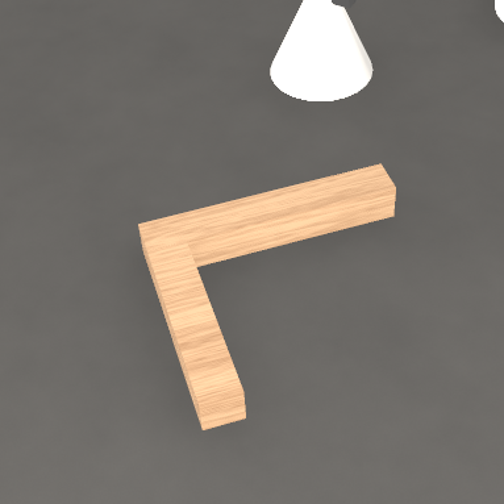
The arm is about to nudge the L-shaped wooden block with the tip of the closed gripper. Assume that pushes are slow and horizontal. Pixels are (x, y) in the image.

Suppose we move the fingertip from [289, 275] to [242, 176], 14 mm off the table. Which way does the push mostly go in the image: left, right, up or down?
up

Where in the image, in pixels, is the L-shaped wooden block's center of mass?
[238, 264]

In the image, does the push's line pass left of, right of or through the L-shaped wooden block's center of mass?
Right of it

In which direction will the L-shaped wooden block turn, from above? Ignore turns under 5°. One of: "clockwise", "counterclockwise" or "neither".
counterclockwise
